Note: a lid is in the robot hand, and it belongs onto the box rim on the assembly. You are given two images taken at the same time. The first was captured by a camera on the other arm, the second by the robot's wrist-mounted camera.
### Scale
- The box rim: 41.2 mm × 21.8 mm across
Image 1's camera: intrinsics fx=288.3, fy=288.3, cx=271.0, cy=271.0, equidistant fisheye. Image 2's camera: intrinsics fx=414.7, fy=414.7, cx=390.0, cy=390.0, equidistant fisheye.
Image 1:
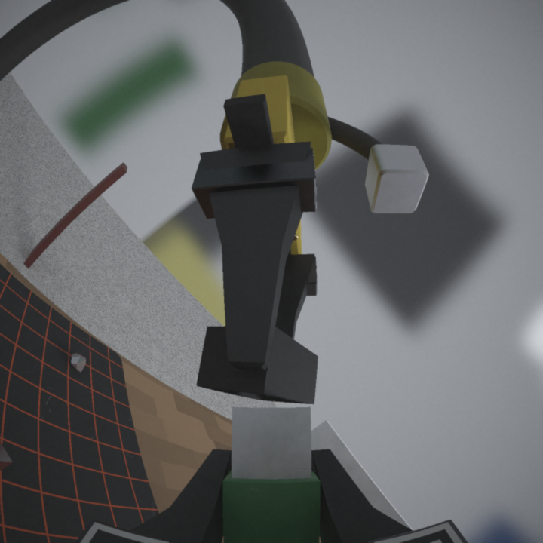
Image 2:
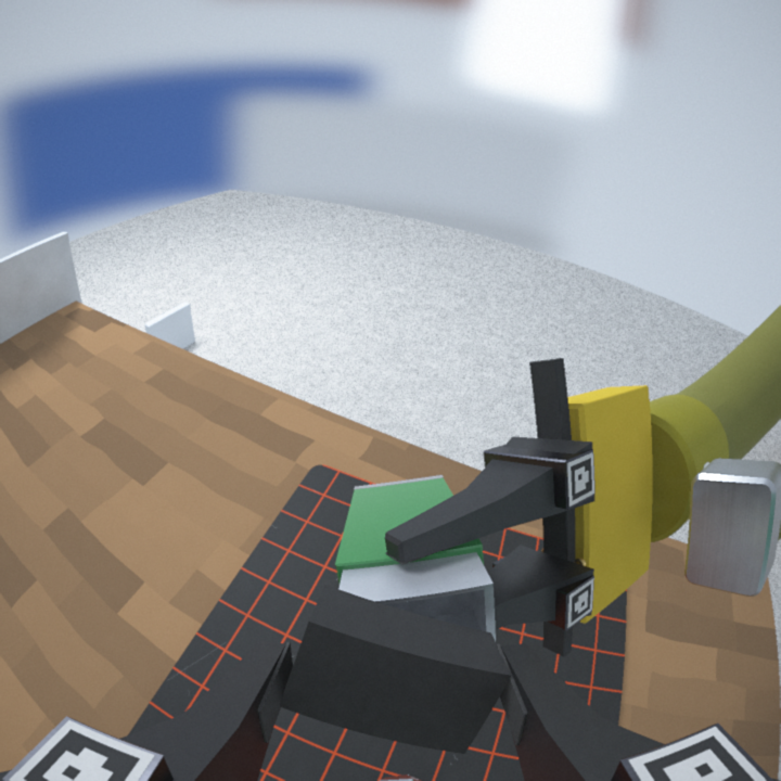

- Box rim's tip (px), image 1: [271, 407]
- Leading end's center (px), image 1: [261, 398]
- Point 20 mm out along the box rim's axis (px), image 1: [271, 353]
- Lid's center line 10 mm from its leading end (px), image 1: [265, 372]
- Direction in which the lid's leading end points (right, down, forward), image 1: [-0.11, 0.88, -0.47]
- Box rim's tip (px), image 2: [419, 629]
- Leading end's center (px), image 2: [393, 651]
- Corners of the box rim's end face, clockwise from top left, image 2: [335, 604], [493, 583], [495, 646], [349, 666]
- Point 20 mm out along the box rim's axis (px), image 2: [425, 676]
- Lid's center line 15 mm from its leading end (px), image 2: [392, 682]
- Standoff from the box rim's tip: 3.8 mm
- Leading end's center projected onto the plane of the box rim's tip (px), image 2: [393, 643]
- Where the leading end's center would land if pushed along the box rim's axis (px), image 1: [261, 407]
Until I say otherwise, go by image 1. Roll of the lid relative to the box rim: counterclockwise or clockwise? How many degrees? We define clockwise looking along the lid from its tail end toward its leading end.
27° clockwise
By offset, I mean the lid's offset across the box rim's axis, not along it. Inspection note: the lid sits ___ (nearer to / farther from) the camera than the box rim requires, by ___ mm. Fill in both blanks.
Farther from, 7.6 mm
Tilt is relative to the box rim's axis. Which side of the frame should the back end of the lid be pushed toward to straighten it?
Left
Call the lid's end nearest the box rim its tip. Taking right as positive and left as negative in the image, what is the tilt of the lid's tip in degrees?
-7°
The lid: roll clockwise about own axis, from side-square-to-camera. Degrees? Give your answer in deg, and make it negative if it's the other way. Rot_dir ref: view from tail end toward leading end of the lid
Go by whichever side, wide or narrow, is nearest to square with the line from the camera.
29
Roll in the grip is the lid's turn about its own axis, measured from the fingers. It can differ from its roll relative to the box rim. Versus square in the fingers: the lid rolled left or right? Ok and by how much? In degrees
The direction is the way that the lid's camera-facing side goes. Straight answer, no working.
19° left
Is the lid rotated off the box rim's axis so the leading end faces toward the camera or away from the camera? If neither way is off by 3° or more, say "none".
none
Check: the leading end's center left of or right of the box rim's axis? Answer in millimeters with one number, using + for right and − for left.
-3.4
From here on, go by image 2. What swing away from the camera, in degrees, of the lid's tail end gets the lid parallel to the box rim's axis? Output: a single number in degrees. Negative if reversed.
7
